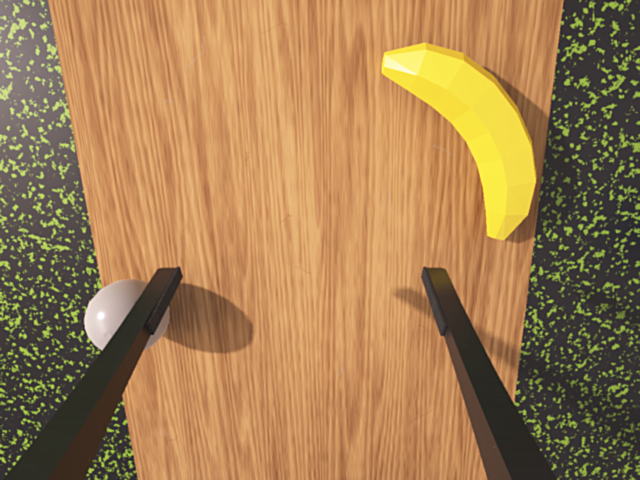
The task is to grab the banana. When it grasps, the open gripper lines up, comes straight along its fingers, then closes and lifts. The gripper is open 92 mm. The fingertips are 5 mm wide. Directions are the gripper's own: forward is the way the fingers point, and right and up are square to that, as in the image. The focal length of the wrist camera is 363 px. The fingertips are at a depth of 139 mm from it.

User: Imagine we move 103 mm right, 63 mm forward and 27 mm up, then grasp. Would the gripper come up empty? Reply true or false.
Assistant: true

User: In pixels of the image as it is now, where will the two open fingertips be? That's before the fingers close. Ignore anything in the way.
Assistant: (424, 145) and (618, 144)

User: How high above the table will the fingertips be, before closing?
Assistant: 19 mm
